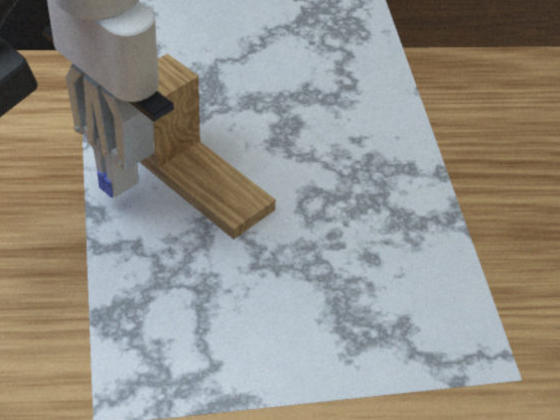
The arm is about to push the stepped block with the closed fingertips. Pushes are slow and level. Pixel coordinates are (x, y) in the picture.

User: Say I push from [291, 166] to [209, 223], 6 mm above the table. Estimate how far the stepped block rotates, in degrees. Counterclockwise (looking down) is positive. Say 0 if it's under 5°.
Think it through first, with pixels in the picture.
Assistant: In the picture, it goes mostly left.
The center of mass is at [177, 135]. Projected to the push's height, it's at [178, 157].
The push's line passes below the center of mass.
Pushing left, below the center of mass, turns it clockwise.
Answer: -42
